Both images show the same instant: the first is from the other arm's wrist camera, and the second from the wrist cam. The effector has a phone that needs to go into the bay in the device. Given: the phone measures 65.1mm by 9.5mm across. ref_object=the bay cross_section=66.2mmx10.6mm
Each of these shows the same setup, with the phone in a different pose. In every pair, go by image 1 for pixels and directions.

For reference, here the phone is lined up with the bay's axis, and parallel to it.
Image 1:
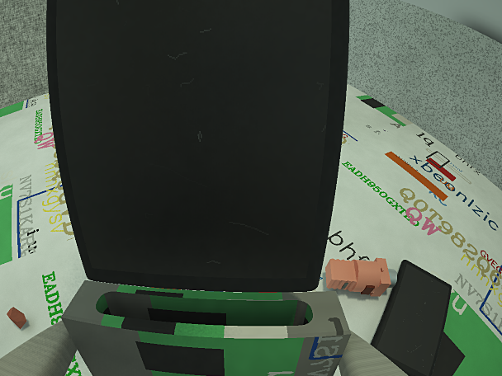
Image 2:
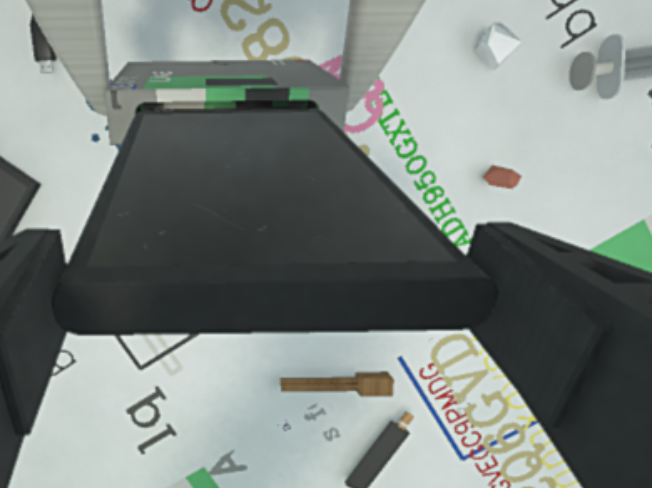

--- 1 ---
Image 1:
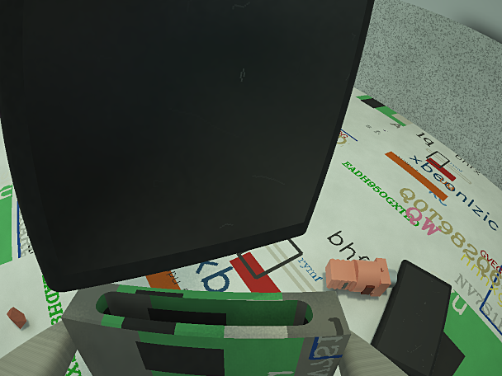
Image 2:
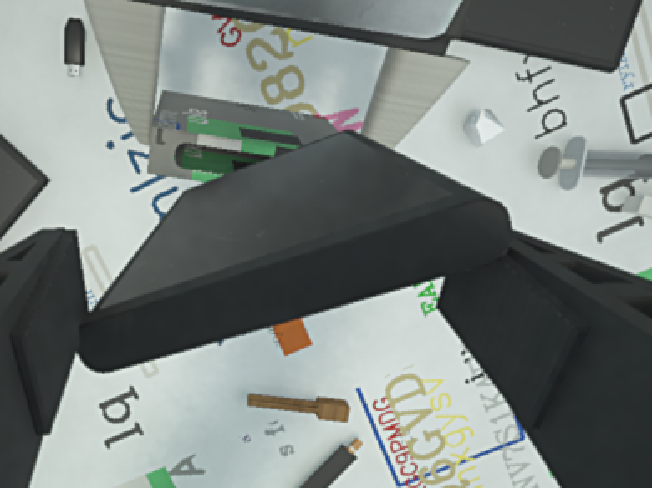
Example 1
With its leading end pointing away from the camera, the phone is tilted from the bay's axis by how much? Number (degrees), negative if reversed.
10
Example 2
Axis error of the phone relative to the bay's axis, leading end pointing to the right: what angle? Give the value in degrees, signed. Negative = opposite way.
-7
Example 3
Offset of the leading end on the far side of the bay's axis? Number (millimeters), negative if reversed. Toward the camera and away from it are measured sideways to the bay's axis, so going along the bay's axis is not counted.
-6.2
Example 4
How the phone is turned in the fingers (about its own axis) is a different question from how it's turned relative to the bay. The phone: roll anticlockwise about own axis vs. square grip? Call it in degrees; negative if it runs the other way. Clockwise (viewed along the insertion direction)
21
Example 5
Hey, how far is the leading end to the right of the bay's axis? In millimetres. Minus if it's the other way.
-0.9

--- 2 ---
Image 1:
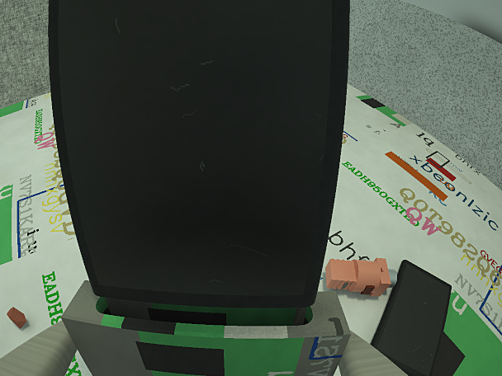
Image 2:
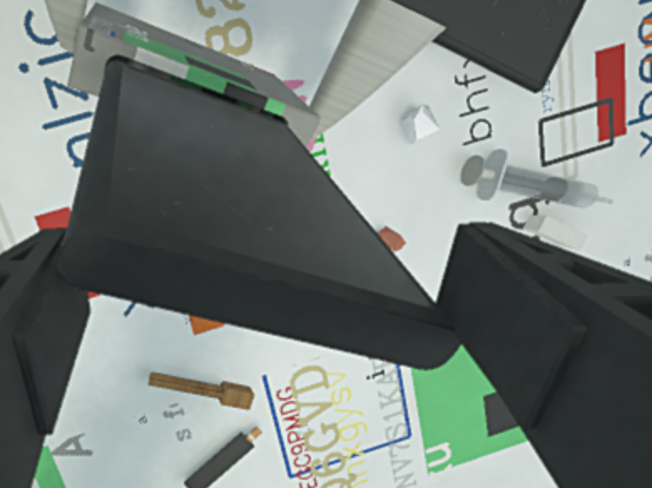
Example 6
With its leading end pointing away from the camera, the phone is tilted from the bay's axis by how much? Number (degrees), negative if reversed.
0
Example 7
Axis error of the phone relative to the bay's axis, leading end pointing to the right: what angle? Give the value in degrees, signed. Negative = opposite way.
0
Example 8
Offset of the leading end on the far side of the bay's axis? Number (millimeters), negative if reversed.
0.3
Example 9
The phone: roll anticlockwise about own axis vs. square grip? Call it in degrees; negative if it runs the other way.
-21
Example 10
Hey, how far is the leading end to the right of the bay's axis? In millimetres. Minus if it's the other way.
0.3

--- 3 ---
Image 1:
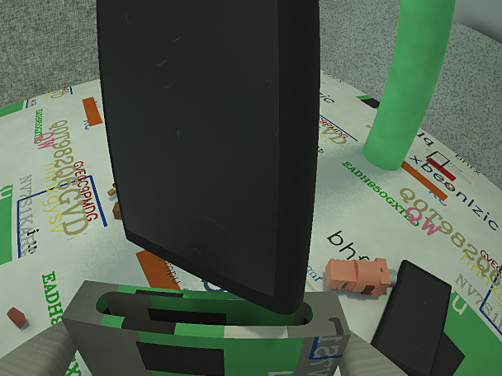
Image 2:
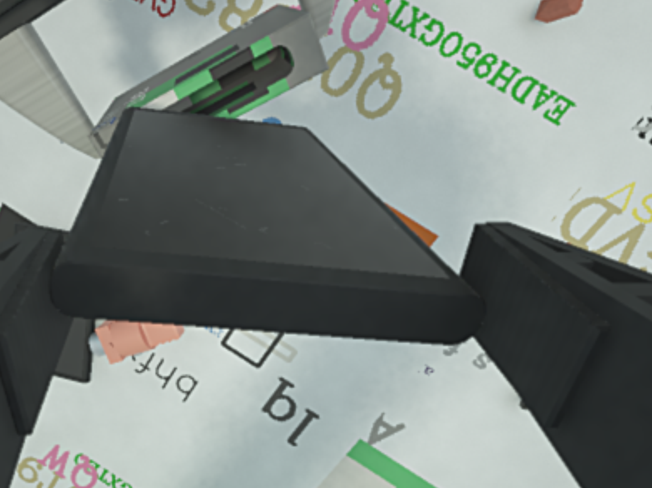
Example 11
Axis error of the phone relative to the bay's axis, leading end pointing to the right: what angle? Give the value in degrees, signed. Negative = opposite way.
2
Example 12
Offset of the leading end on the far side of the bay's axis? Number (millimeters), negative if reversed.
7.8
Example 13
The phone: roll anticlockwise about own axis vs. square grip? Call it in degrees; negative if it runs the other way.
-8
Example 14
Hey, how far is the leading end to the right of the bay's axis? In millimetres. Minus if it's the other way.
0.6
